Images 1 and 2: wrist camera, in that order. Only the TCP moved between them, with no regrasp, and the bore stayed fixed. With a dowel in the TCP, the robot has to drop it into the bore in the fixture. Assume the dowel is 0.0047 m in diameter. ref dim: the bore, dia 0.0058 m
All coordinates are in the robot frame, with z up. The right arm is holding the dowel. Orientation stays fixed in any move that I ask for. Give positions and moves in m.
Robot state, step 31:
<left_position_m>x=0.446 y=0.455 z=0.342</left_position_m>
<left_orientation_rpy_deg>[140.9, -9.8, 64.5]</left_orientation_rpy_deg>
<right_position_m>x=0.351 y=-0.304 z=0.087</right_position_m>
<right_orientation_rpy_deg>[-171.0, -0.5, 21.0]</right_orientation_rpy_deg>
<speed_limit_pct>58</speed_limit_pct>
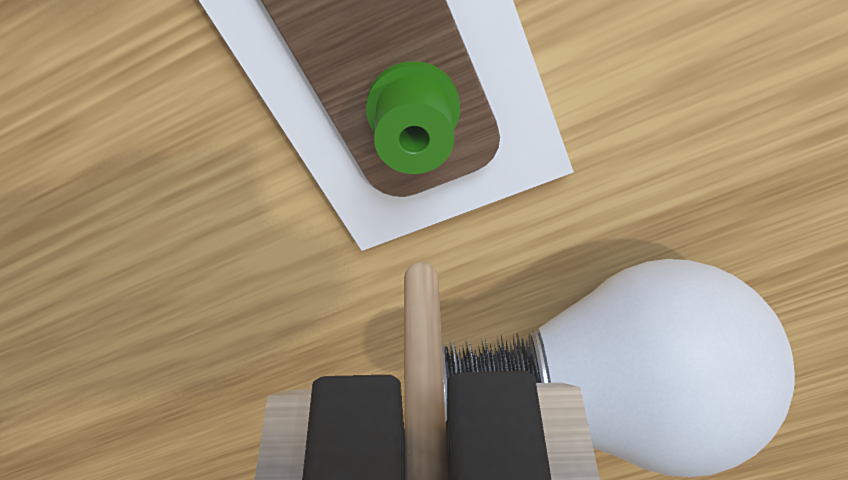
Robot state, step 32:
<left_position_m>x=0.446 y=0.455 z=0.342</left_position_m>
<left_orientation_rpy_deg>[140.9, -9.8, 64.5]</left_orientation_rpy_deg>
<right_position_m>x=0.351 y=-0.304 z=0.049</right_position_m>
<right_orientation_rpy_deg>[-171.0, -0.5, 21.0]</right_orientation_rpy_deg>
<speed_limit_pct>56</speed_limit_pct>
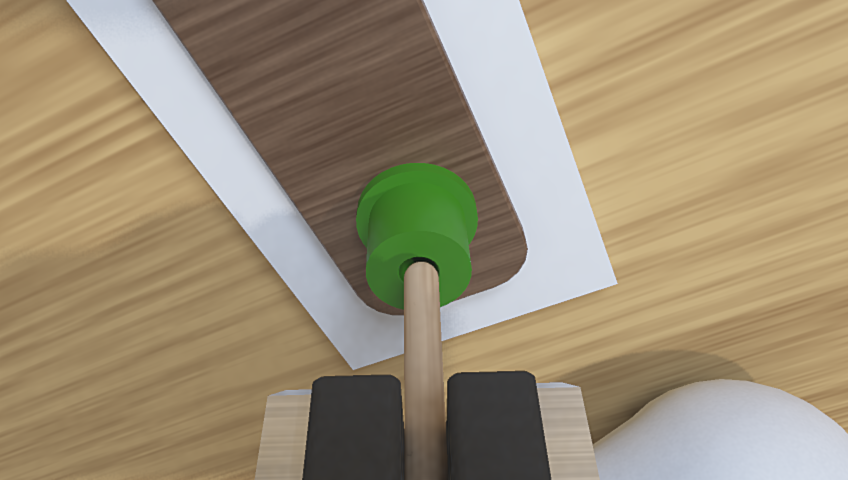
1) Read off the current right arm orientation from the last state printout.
[-171.0, -0.5, 21.0]
